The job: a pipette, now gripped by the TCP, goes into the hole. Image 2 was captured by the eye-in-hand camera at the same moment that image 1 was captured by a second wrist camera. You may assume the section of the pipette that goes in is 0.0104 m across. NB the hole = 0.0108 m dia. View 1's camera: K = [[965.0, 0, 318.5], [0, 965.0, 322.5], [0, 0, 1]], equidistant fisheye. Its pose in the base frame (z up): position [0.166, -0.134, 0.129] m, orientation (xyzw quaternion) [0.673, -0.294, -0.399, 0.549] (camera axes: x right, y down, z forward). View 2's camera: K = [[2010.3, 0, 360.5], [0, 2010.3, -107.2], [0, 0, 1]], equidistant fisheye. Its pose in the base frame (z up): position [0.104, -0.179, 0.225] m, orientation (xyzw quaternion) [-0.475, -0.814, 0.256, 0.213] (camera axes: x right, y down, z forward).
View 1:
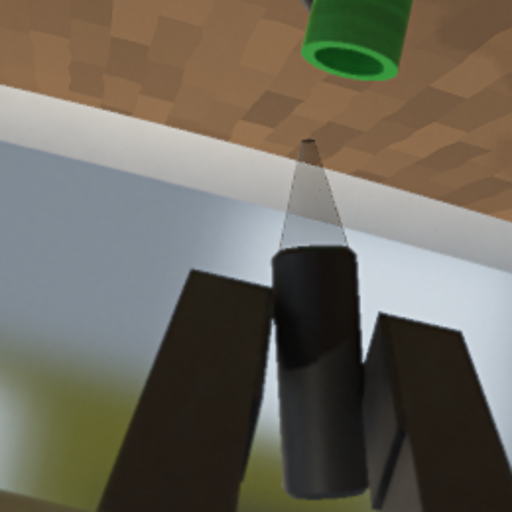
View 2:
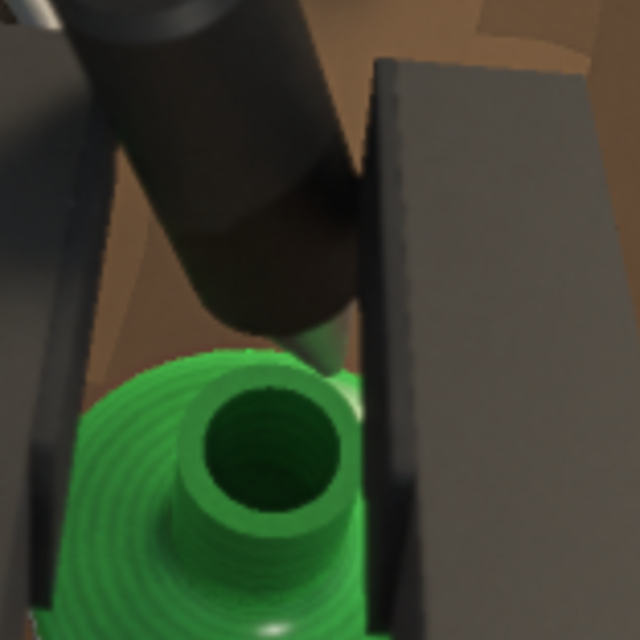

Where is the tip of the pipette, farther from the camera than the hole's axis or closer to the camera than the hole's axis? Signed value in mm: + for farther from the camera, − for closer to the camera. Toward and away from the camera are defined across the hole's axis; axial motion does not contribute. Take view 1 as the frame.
1
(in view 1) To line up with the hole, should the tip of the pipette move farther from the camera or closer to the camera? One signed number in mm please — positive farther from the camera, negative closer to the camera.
-1
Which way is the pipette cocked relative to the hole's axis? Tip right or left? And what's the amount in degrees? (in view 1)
Left, 16°
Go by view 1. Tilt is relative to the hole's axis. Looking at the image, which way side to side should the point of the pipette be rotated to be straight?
Right
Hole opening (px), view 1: (349, 62)
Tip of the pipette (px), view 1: (307, 140)
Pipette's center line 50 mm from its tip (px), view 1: (326, 481)
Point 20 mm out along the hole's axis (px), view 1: (320, 188)
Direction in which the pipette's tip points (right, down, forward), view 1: [-0.05, -1.00, 0.05]
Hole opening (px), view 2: (271, 449)
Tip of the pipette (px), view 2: (330, 364)
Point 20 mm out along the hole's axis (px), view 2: (290, 339)
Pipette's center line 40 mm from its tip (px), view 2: (202, 60)
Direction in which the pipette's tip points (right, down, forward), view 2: [0.17, 0.62, 0.77]
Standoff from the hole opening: 13 mm
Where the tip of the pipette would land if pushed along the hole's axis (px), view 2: (314, 434)
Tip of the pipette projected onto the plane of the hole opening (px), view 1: (326, 60)
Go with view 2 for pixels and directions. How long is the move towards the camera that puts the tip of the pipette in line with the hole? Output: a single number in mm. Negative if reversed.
2
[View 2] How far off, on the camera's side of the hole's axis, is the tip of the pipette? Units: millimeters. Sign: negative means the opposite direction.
-2
